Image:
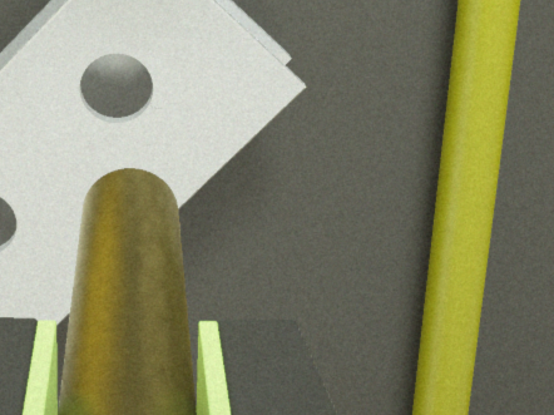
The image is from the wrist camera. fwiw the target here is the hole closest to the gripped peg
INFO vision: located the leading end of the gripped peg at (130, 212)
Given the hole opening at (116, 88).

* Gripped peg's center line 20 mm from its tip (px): (129, 293)
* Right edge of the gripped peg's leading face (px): (178, 214)
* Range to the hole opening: 18.9 cm
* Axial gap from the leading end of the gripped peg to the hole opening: 57.7 mm
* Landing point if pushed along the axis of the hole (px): (131, 73)

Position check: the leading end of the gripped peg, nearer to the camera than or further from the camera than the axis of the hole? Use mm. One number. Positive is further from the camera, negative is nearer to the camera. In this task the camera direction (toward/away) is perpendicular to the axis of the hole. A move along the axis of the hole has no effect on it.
-3.2

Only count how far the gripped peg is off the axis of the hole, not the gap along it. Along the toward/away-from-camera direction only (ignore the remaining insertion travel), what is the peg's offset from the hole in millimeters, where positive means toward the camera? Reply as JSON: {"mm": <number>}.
{"mm": 3.2}
